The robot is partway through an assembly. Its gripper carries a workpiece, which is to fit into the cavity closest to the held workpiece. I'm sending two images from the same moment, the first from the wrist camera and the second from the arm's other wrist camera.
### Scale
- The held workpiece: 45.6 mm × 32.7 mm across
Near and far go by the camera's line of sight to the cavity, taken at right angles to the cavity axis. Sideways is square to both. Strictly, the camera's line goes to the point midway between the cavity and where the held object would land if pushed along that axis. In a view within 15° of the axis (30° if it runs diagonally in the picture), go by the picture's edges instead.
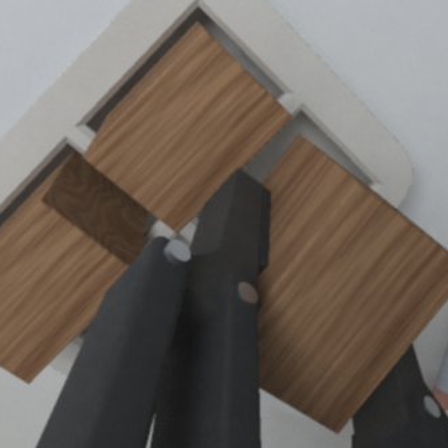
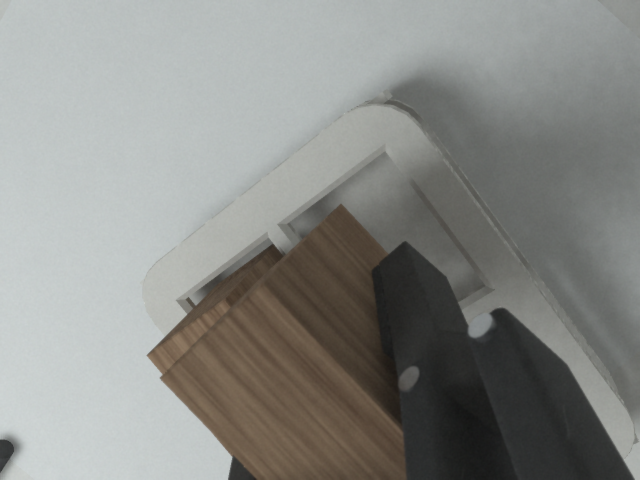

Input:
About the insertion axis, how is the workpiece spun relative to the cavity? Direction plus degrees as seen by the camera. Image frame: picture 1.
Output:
CCW 7°
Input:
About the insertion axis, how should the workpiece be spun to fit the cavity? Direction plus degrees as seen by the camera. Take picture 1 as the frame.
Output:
CW 7°
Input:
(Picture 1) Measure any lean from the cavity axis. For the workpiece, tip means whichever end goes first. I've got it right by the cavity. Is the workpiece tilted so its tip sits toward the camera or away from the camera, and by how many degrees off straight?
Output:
Tip away from the camera, 4°
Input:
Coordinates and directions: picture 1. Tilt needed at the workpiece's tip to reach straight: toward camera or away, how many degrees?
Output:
Toward, 4°
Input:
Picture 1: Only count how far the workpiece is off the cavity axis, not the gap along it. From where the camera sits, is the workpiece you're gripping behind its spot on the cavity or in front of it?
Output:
In front
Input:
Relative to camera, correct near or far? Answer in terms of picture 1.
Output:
Far
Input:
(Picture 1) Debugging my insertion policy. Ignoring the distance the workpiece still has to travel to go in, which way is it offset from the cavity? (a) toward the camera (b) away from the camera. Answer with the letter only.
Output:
a
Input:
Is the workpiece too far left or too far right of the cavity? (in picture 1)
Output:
left
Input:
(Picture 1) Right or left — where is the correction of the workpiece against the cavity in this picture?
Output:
Right
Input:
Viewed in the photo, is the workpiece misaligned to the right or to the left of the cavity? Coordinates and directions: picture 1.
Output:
Left
